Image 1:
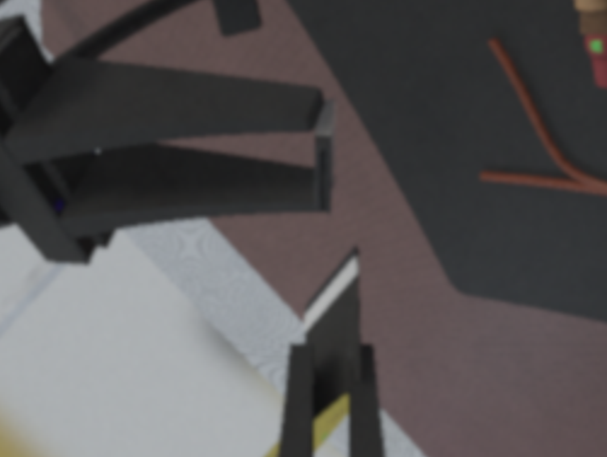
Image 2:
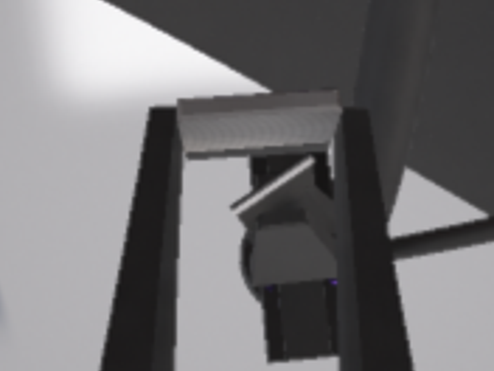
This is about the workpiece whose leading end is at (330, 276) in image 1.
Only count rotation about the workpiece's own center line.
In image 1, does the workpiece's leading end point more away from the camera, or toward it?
Away
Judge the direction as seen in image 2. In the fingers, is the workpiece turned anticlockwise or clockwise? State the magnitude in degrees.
Anticlockwise, 28.6°
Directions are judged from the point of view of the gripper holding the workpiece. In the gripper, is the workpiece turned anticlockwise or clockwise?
Clockwise
